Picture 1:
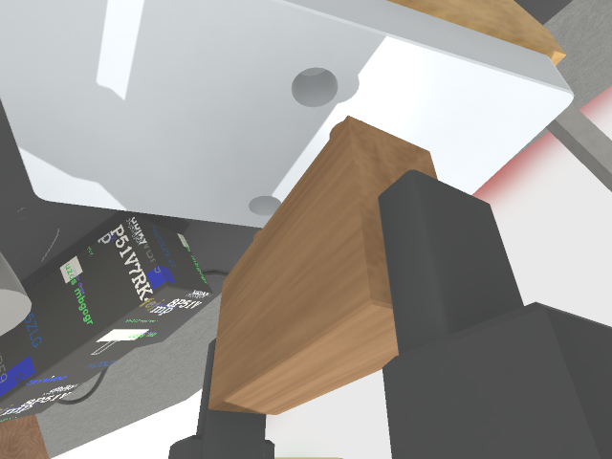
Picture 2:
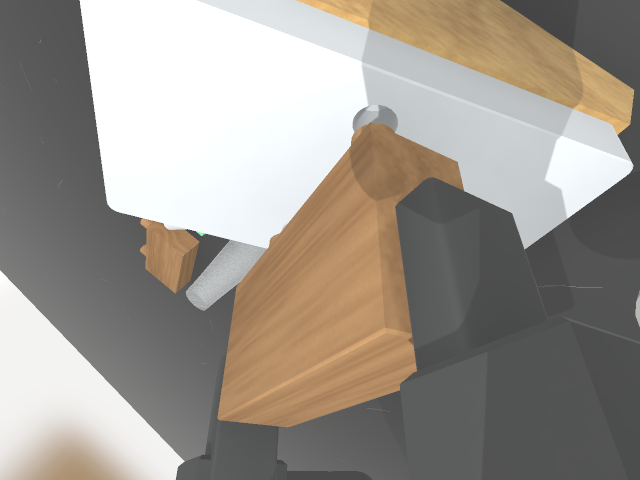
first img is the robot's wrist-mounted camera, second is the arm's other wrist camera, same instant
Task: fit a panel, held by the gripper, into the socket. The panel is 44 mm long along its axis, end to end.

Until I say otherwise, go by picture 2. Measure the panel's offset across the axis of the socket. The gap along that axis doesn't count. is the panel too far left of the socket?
yes
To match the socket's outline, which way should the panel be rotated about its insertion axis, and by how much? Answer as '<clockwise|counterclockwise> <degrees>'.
counterclockwise 9
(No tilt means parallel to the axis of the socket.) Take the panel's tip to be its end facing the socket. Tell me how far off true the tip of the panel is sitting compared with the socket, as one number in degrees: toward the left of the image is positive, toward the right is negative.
3°
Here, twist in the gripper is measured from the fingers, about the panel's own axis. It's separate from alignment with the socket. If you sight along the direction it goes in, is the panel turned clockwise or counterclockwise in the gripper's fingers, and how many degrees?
Counterclockwise, 2 degrees
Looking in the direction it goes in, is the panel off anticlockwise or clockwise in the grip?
anticlockwise
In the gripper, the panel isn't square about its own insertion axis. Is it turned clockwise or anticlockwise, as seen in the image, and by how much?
anticlockwise, 2°
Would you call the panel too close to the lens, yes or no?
Yes
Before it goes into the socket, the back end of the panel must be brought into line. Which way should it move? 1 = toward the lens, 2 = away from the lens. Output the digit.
1
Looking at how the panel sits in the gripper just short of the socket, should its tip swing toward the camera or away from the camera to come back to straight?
Its tip should swing 2° away from the camera.
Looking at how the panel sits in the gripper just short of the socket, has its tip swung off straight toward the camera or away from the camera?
Its tip has swung 2° toward the camera.
